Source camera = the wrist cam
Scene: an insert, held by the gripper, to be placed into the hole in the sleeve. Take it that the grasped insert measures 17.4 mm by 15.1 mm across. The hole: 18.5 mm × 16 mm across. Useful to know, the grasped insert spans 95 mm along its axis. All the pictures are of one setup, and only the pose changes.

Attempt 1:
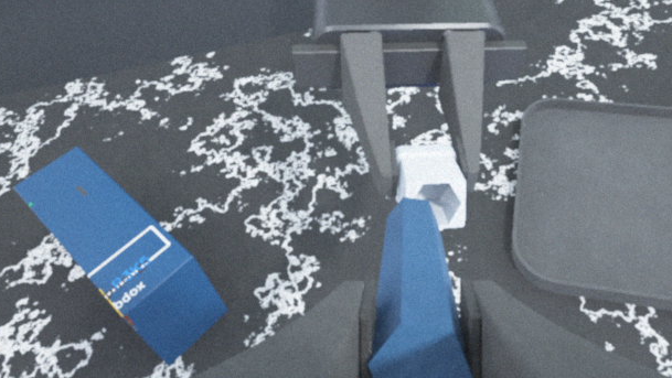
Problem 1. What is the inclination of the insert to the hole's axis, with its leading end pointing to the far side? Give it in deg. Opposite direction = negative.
14

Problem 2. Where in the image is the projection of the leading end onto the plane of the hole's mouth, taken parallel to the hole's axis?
[410, 212]

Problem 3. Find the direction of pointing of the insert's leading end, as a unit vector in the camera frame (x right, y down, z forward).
[-0.01, -0.01, 1.00]

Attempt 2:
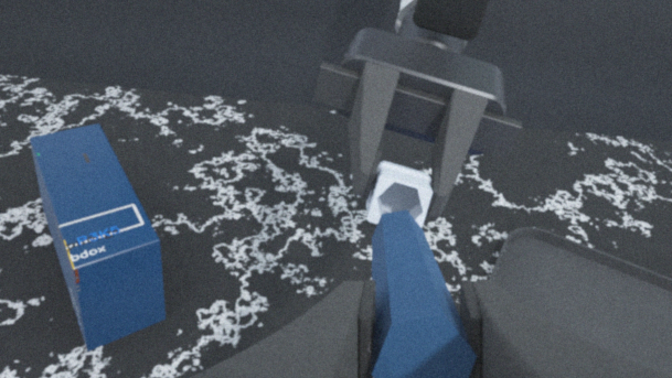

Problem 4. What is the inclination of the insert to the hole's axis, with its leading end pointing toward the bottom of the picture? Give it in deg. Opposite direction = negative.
2

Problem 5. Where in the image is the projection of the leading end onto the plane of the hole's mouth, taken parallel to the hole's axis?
[396, 218]

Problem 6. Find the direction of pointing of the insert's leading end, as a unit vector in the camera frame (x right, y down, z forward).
[-0.07, 0.05, 1.00]

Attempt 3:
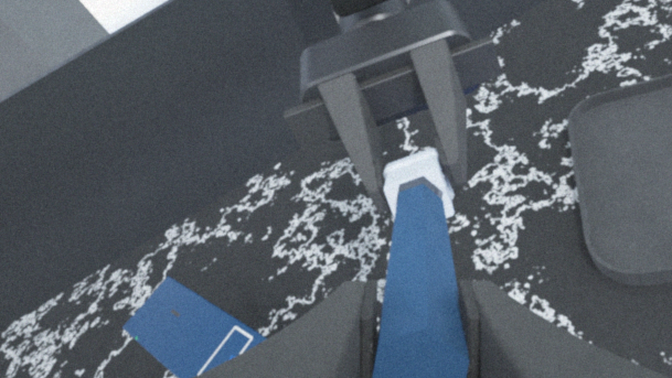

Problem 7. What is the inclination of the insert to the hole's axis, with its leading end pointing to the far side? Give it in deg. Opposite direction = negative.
0

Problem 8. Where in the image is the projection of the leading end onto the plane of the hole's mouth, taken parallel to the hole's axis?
[418, 199]

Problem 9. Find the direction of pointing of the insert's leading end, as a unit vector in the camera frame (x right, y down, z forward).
[0.02, -0.06, 1.00]

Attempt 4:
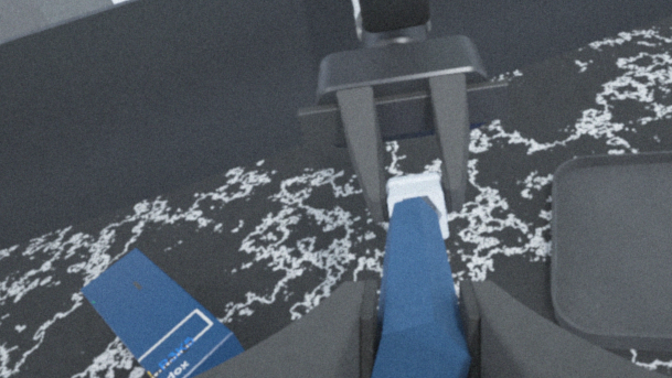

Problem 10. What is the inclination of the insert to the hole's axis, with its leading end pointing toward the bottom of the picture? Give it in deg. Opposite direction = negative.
0

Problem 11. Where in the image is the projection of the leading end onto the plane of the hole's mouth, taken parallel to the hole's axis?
[411, 206]

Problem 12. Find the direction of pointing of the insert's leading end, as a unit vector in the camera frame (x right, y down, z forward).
[-0.01, -0.01, 1.00]

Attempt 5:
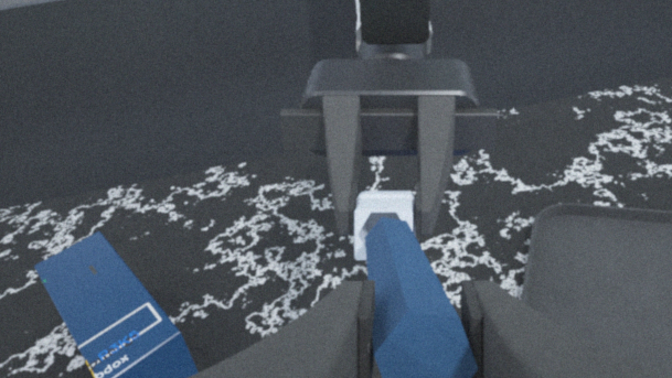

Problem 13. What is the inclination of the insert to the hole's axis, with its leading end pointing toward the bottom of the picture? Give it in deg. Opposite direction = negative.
2

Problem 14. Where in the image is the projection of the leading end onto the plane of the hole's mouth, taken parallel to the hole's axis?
[391, 232]

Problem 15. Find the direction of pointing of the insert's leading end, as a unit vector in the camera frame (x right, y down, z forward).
[-0.09, 0.08, 0.99]

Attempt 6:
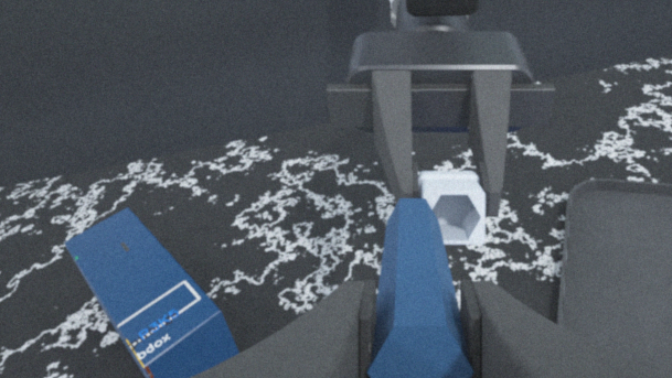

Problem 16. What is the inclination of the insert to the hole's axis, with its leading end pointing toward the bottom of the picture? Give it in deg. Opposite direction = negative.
0

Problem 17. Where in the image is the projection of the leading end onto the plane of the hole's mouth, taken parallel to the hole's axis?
[412, 218]

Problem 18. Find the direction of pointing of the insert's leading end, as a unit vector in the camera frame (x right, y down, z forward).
[-0.01, -0.01, 1.00]

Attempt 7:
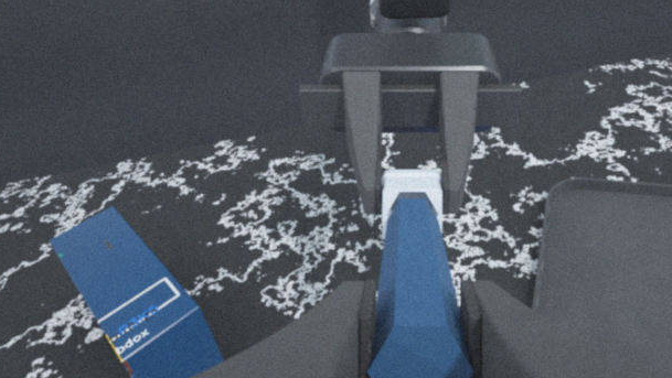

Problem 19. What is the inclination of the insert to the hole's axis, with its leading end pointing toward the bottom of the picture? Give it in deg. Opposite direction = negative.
0

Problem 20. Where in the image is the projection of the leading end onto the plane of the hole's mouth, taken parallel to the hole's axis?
[412, 214]

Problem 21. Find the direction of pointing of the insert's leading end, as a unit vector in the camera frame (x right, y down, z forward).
[-0.01, -0.01, 1.00]

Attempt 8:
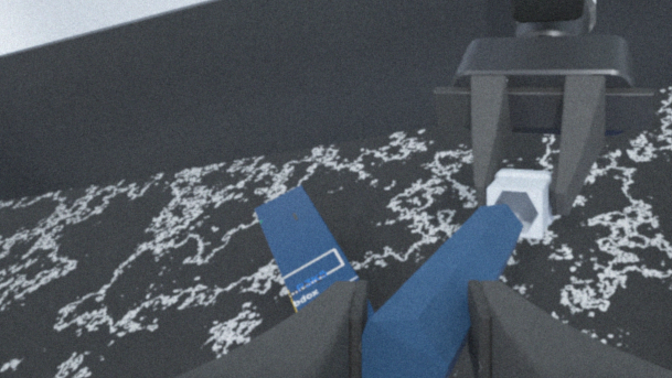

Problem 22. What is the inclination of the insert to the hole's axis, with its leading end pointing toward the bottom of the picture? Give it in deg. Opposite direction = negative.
2

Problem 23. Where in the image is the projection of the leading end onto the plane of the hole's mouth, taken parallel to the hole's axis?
[511, 207]

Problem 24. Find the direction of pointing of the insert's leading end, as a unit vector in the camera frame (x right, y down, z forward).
[0.33, 0.01, 0.95]
